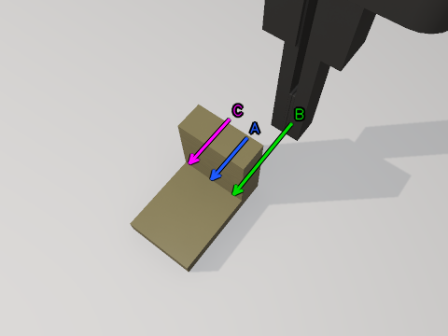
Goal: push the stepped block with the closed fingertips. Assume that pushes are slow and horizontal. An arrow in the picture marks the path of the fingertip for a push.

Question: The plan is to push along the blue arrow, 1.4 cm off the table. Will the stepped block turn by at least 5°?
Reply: No.
